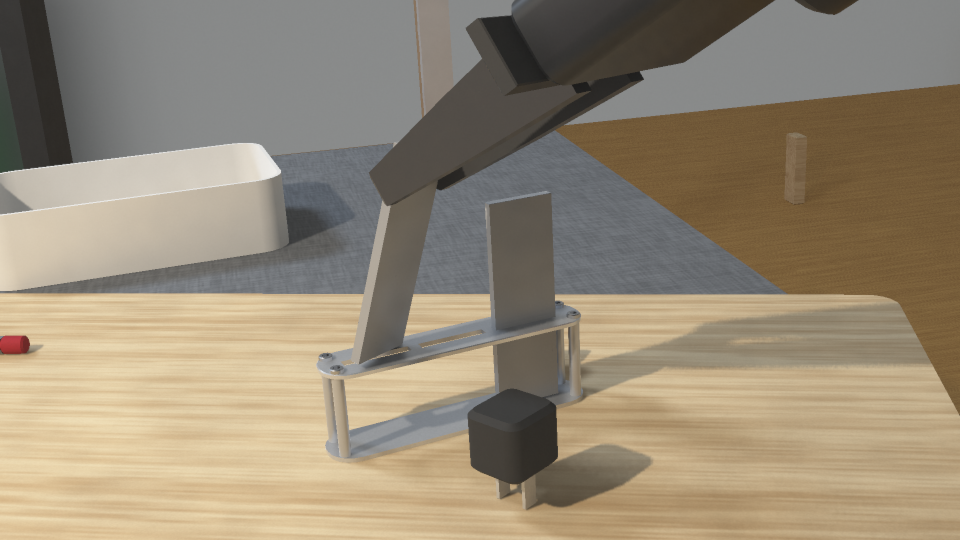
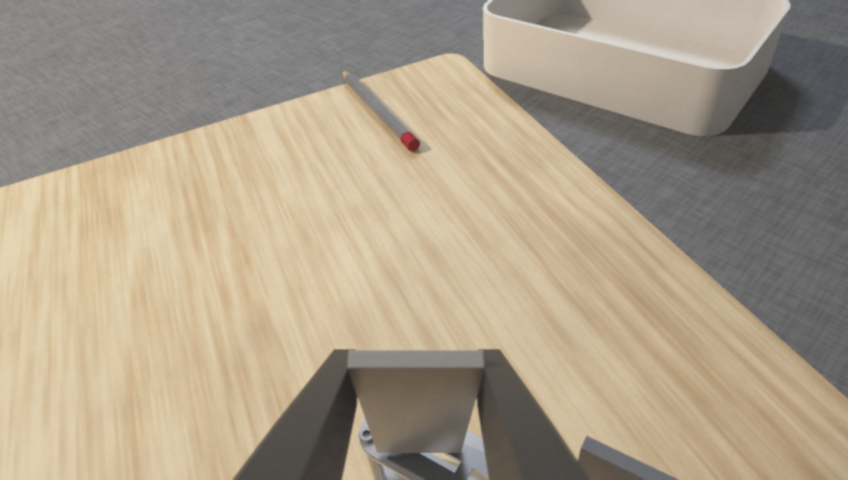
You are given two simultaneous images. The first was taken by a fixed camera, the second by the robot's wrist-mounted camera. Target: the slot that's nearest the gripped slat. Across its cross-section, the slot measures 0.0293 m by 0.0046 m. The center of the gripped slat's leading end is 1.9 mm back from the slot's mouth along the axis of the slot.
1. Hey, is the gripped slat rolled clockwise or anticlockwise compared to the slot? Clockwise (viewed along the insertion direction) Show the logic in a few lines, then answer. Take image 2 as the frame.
Across its lower end, its midline runs from (377, 446) to (460, 446)
Matched to the slot, that would run from (384, 424) to (455, 469)
So it's rolled about 31° anticlockwise
Answer: anticlockwise
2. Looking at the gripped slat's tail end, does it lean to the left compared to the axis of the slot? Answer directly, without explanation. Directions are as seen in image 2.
no
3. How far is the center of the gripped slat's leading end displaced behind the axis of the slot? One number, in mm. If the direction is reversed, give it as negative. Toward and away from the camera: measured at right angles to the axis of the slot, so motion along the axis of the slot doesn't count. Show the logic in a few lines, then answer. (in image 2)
Image 2: lower end at (419, 446), slot at (421, 446)
Image 1: lower end at (377, 352), slot at (376, 355)
Let g be the gap along the axis, d the offset away from image 2's camera, and s the offset to the right in image 2
s ≈ -0.8 mm
In image 2 it looks 0.1 mm out along the axis: 0.45 g + 0.89 d = 0.1
In image 1 it looks 1.3 mm out along the axis: 0.92 g + 0.19 d + 0.35 s = 1.3
Solving: g = 1.9 mm, d = -0.8 mm
Answer: -0.8
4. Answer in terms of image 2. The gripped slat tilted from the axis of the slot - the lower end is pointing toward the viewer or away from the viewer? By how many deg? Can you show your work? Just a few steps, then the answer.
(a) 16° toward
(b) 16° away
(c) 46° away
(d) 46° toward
If it were straight, the gripped slat would be seen about 27° from end-on
It's seen about 11° from end-on
Its tail end leans 27 - 11 = 16° toward the viewer, so its lower end points away from the viewer
Answer: b
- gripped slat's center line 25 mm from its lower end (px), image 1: (388, 298)
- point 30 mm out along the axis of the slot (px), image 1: (370, 286)
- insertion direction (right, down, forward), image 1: [0.05, 0.94, 0.33]
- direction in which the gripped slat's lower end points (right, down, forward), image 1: [-0.22, 0.89, 0.40]
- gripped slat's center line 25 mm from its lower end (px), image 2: (418, 430)
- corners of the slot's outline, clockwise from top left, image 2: (390, 422), (461, 461), (454, 472), (383, 432)
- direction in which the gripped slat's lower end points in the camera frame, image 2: [0.00, 0.50, 0.87]
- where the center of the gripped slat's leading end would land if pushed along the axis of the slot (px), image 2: (419, 449)
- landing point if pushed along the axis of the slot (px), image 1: (377, 356)
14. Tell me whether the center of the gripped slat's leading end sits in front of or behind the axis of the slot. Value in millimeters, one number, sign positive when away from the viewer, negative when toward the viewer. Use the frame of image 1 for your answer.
-1.1
